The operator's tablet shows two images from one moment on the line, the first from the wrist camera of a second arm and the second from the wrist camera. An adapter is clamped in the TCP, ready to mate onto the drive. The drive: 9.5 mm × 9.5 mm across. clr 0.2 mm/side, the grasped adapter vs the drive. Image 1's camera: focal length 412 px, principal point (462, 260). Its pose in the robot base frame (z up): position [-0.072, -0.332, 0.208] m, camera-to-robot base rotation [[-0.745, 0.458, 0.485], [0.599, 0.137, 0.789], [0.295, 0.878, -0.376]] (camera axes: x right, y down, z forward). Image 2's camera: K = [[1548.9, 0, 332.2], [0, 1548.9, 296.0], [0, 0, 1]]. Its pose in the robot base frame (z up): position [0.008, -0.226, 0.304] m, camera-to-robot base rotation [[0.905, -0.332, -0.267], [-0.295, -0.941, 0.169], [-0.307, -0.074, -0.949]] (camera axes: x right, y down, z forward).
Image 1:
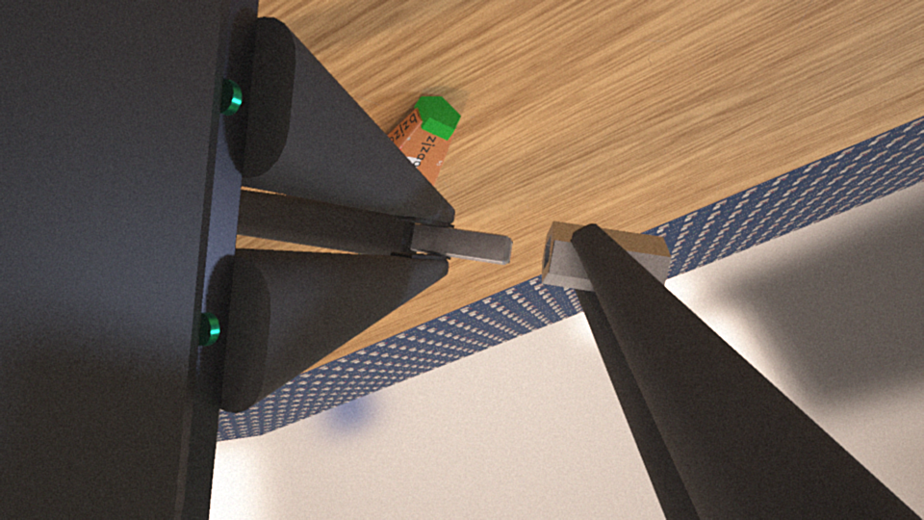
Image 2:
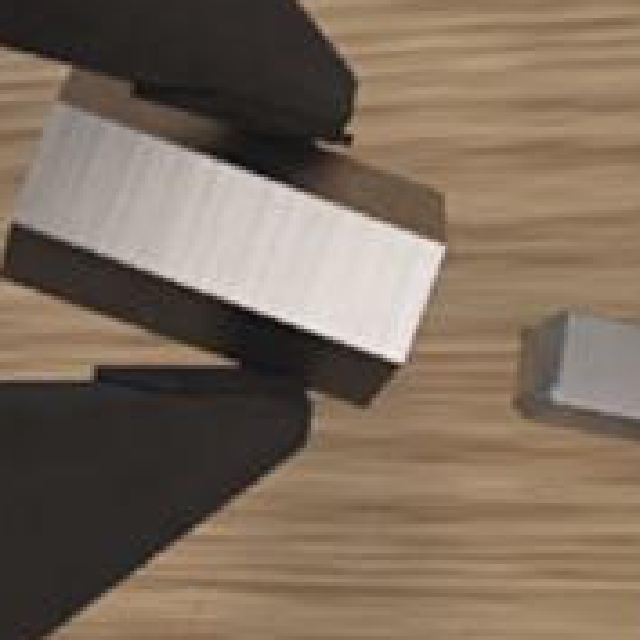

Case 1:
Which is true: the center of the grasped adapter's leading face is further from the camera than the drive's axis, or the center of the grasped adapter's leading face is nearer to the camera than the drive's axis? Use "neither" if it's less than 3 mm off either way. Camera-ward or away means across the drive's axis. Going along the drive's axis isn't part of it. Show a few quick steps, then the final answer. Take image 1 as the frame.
Image 1: leading end at (547, 252), drive at (510, 251)
Image 2: leading end at (407, 301), drive at (528, 362)
Let g be the gap along the axis, d the offset away from image 1's camera, and s the offset downward in image 1
s ≈ -1.3 mm
In image 1 it looks 12.5 mm out along the axis: 1.0 g + 0.09 d = 12.5
In image 2 it looks -3.3 mm across the axis (down is positive): -0.93 d - 0.36 s = -3.3
Solving: g = 12.1 mm, d = 4.1 mm
Answer: Further
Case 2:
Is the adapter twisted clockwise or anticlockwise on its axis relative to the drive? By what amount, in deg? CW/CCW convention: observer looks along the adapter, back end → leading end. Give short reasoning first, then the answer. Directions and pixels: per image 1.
Across its leading end, its midline runs from (544, 278) to (549, 227)
Matched to the drive, that would run from (543, 279) to (551, 225)
So it's rolled about 17° clockwise
Answer: 17° clockwise
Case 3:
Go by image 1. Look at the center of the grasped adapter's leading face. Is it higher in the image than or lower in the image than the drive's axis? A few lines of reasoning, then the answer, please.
Leading end at (547, 252), drive at (510, 251)
Gap along the axis ≈ 12.2 mm
Pushed straight on, it lands at (512, 247)
Its miss has a component of 3.8 px toward the top of the picture
Scale that way ≈ 2.9 px/mm
Offset = 3.8 / 2.9 = 1.3 mm
Answer: Higher
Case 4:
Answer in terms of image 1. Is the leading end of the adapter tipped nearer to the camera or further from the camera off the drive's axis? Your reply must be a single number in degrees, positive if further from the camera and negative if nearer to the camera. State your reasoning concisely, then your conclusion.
If it were straight, the adapter would be seen about 90° from end-on
It's seen about 98° from end-on
Its back end leans 98 - 90 = 8° further from the camera, so its leading end points nearer to the camera
Answer: -8
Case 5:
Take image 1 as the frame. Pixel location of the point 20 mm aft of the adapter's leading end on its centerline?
(605, 261)
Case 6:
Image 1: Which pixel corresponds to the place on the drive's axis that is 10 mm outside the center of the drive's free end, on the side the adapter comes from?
(540, 255)
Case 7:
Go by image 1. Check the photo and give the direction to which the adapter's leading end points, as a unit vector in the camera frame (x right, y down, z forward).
[-0.99, -0.15, 0.05]
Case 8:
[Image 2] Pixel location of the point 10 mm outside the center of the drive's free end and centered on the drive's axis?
(428, 341)
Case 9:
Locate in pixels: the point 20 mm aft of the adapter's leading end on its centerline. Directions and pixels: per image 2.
(210, 229)
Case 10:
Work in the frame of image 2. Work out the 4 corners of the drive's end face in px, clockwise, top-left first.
(518, 331), (547, 313), (538, 394), (509, 408)
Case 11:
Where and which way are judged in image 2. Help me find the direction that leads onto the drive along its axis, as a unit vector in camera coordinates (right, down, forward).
[0.96, 0.20, 0.19]
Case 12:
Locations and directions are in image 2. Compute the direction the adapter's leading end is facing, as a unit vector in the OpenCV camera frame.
[0.93, 0.34, 0.14]
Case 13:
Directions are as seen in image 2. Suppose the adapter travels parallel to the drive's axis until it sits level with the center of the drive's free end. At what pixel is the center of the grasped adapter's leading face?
(526, 326)
